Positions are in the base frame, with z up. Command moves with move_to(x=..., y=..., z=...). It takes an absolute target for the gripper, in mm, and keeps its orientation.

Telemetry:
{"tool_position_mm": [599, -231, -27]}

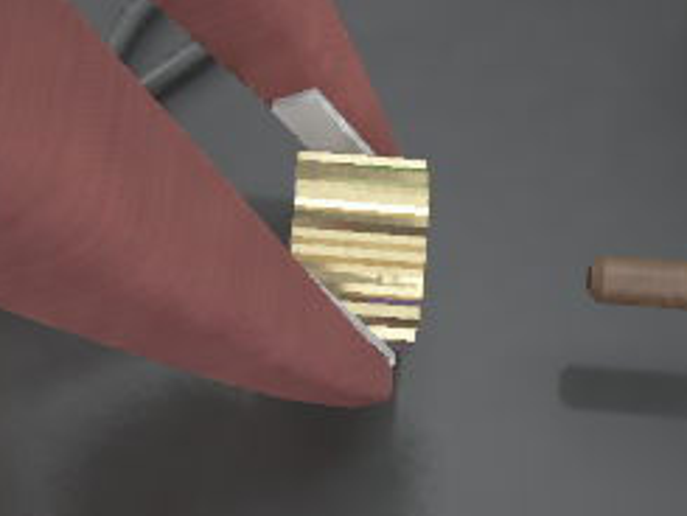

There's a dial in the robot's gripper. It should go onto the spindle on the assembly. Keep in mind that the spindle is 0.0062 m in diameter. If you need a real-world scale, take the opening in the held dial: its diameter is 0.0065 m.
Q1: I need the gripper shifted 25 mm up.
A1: move_to(x=599, y=-231, z=-2)
